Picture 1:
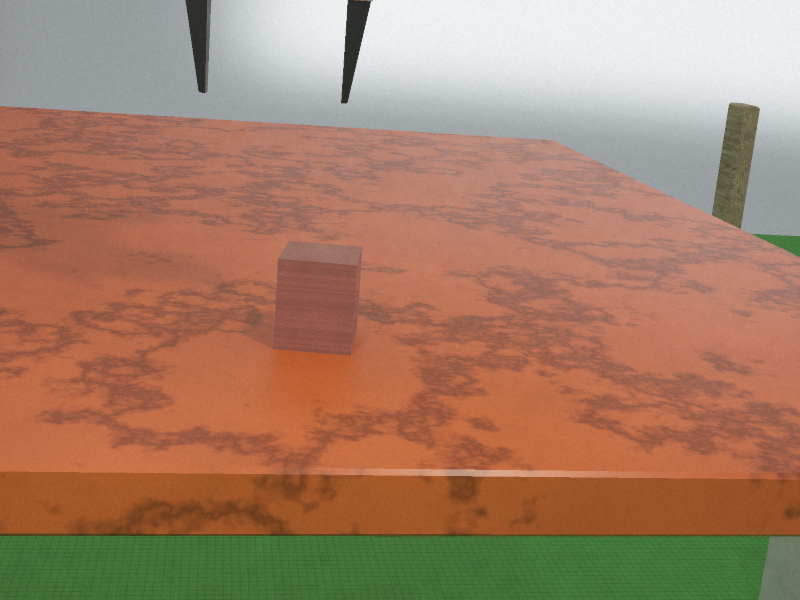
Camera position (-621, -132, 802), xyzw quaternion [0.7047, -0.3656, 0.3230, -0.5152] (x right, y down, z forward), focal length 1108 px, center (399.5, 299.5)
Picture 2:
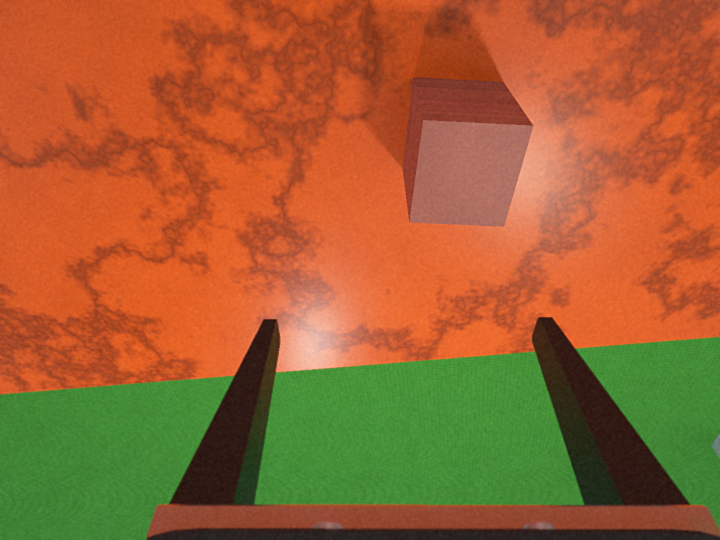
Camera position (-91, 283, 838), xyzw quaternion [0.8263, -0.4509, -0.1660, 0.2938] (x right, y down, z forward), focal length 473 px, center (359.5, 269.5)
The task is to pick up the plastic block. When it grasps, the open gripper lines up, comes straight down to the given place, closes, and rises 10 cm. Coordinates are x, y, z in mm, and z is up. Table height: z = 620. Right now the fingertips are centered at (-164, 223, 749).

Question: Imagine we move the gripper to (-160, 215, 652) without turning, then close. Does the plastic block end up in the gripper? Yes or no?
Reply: No

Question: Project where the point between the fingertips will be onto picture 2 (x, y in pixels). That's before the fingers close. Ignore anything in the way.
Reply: (410, 165)
